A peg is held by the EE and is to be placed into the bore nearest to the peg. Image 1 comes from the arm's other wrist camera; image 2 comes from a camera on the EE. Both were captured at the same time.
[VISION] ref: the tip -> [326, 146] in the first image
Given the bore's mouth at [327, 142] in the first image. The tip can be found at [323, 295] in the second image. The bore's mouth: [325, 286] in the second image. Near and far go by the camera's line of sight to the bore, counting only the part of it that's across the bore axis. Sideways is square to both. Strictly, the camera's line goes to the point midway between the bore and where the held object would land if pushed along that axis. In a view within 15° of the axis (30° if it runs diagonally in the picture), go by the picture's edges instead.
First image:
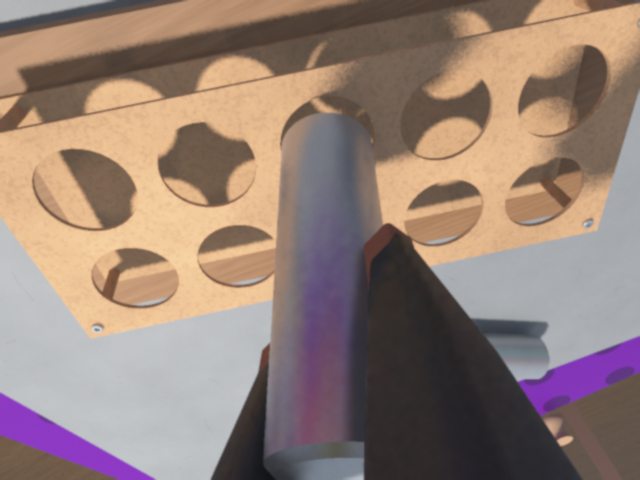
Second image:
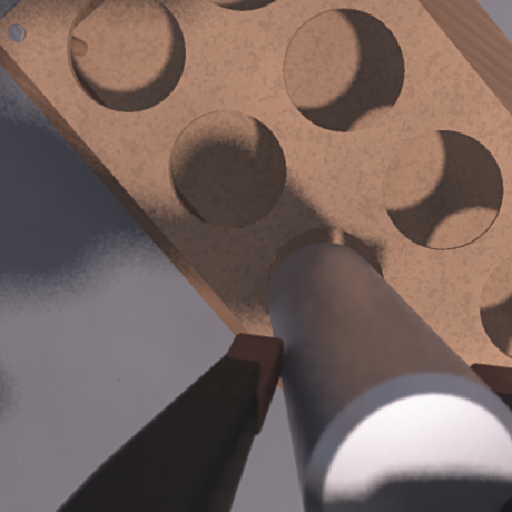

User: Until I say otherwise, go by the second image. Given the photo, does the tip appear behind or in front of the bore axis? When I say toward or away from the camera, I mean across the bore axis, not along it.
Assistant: Behind

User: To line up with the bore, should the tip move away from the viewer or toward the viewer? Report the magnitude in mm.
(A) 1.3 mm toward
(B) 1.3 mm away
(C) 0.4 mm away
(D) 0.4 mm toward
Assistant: A

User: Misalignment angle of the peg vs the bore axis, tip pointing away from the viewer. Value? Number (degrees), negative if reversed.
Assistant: 6

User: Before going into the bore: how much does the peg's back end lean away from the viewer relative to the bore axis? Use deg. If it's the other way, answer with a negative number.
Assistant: -6

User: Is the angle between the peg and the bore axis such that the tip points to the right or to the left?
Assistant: Left
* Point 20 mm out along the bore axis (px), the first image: [338, 173]
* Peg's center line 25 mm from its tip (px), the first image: [328, 203]
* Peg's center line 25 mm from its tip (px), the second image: [337, 323]
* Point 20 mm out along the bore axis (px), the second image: [315, 307]
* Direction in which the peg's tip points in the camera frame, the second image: [-0.21, -0.11, 0.97]
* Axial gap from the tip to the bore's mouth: 4.4 mm
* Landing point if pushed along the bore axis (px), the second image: [325, 291]
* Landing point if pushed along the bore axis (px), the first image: [324, 140]
